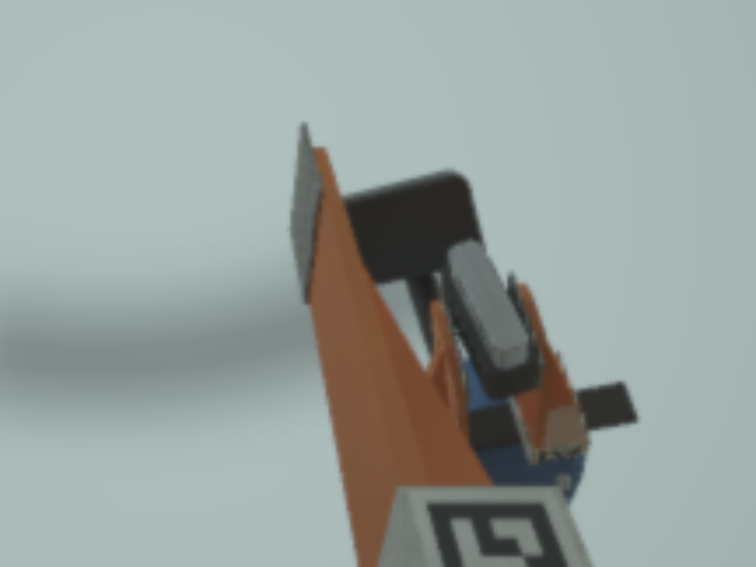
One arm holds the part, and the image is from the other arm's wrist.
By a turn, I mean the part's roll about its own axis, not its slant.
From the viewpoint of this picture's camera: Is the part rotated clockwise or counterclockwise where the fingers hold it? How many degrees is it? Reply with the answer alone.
8 degrees counterclockwise
